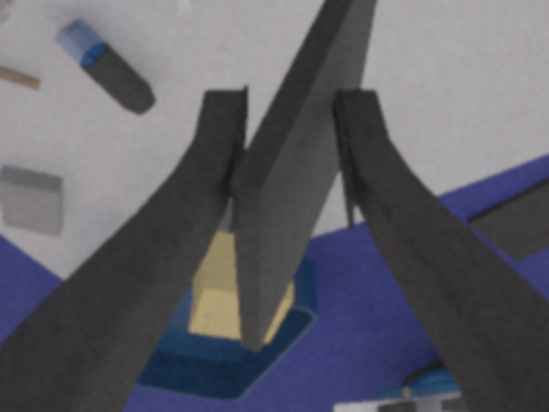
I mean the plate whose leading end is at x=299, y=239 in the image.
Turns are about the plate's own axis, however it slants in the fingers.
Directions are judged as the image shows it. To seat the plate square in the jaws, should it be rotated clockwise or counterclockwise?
Counterclockwise
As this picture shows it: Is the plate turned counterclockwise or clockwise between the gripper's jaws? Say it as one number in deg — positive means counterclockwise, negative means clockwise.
-22
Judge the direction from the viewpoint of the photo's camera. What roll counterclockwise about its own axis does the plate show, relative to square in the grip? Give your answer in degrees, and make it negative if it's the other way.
-22
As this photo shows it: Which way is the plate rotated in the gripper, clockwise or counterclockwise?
Clockwise
